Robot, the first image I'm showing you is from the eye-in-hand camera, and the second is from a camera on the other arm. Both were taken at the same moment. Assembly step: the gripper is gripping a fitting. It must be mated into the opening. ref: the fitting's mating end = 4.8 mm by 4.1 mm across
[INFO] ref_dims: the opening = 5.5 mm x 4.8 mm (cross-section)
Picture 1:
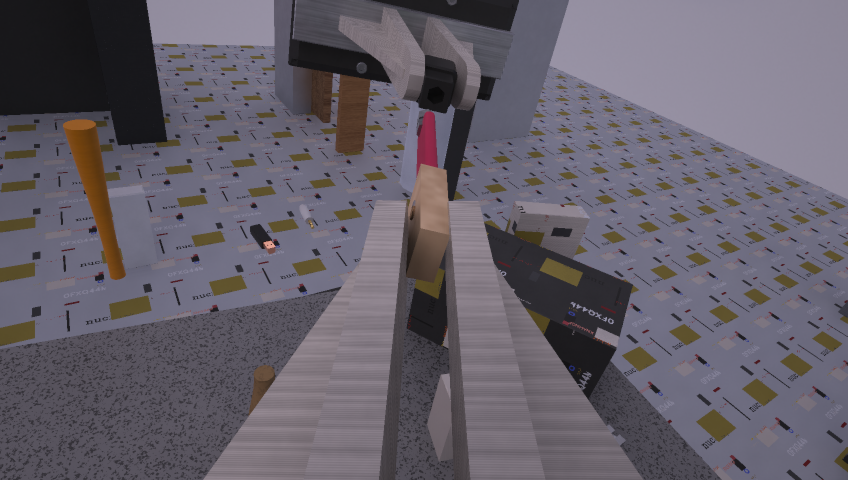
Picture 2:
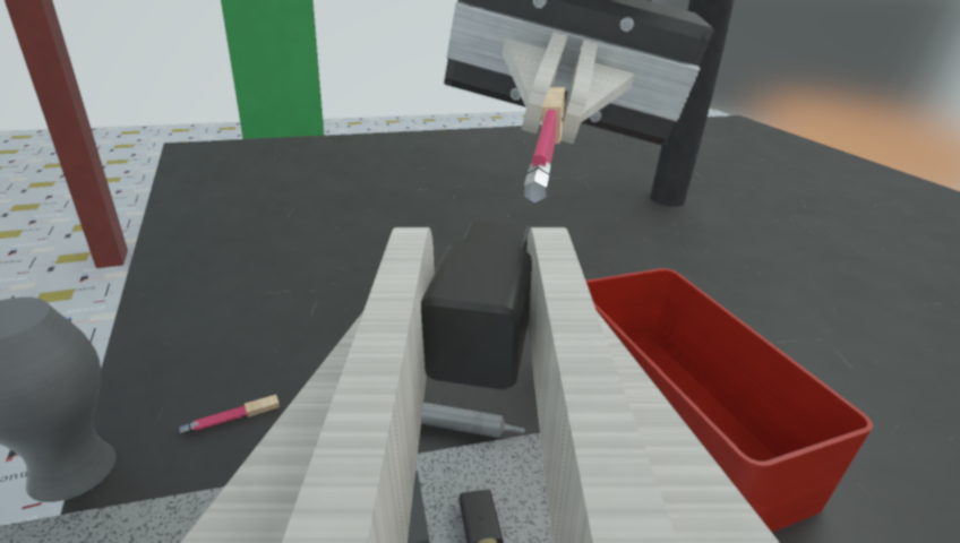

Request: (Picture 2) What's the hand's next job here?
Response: Turn the fitting 2 degrees counterclockwise, as seen from its rear end. Shift the fitting 2.8 mm left and 0.7 mm farther from the camera. Then slide it straight in.
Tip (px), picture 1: [425, 117]
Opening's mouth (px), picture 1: [435, 95]
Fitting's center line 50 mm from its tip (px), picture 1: [426, 209]
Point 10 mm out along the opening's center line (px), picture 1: [436, 105]
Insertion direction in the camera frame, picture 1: [0.01, -0.53, 0.85]
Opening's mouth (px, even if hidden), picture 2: [500, 249]
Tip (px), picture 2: [534, 191]
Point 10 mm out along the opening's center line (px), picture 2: [509, 221]
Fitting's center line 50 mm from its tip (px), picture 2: [553, 117]
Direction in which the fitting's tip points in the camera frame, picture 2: [-0.18, 0.52, -0.83]
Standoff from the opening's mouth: 23.2 mm
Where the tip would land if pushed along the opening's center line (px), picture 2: [518, 251]
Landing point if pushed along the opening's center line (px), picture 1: [426, 93]
